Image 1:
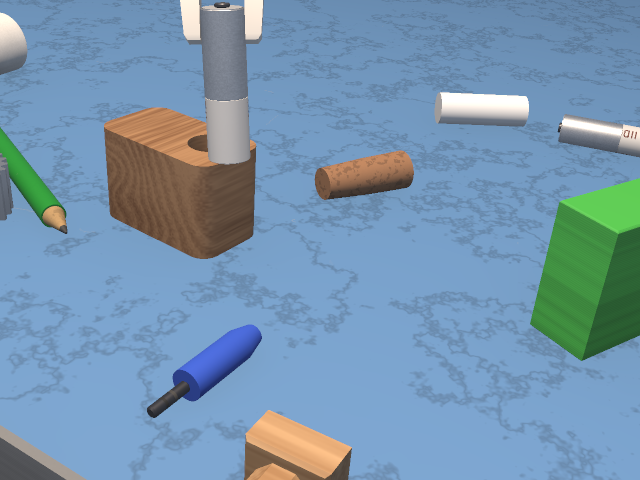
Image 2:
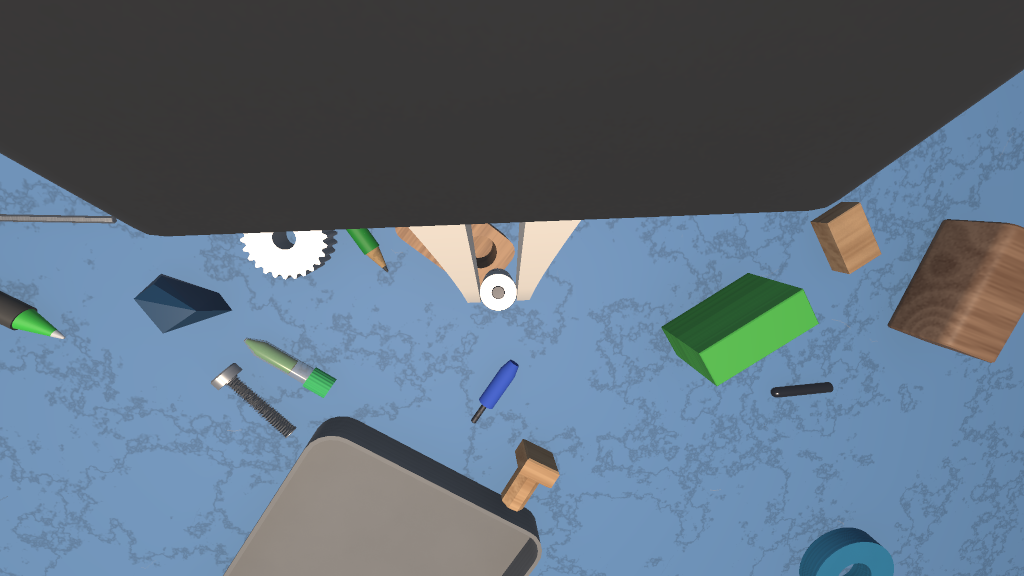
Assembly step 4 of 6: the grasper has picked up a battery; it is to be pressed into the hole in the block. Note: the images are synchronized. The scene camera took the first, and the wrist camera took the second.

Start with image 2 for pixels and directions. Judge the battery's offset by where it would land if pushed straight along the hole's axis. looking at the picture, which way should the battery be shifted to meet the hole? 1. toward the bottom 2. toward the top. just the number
2

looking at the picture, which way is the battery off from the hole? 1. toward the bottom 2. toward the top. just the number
1

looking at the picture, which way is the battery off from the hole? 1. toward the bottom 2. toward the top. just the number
1

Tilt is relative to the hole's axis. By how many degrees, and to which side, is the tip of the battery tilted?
4° to the right

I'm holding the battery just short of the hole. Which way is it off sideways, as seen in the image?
Right.

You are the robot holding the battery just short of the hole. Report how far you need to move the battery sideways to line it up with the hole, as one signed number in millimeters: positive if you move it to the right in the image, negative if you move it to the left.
-8.2 mm

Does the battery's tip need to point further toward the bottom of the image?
No

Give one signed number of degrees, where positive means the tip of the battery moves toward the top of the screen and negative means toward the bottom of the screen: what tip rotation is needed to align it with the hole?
8
